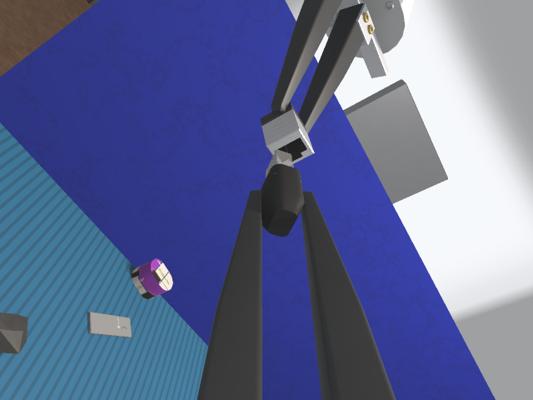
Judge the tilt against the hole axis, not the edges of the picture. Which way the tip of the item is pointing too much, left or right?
It points too much to the right.
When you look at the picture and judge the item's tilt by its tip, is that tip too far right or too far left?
The tip is too far right.
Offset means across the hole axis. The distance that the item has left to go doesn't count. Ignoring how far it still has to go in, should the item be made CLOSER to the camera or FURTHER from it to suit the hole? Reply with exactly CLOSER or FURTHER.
FURTHER
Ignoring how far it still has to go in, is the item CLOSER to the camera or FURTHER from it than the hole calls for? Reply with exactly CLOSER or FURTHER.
CLOSER
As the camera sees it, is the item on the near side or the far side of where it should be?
the near side
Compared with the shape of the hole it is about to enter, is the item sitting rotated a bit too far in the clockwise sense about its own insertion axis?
No
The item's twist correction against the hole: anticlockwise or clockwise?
The twist correction is clockwise.
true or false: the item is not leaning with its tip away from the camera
false
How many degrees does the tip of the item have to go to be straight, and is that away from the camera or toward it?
7°, toward the camera
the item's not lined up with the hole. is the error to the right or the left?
to the left
